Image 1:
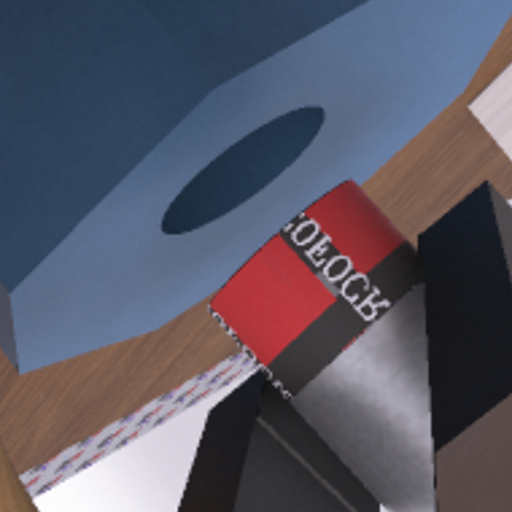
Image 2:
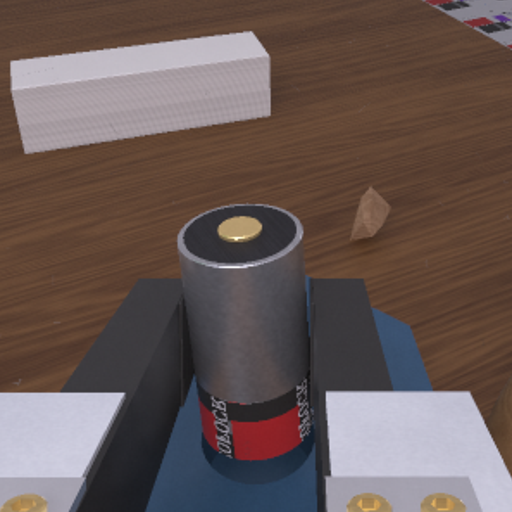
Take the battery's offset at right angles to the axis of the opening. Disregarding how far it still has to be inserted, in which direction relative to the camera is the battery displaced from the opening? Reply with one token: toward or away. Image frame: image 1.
toward

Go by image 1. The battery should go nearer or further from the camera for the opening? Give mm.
Further, 5 mm.

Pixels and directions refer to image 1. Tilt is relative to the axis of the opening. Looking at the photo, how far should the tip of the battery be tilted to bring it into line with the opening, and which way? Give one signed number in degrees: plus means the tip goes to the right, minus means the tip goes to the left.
5°

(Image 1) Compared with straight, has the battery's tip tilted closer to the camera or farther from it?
Closer to the camera.

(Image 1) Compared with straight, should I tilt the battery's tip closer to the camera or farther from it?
Farther from the camera.

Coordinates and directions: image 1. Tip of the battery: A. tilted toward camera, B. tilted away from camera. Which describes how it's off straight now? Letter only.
A

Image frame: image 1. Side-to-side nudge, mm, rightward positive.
2 mm

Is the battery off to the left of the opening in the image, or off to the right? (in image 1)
It's off to the left.

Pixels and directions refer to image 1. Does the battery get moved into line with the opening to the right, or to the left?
right
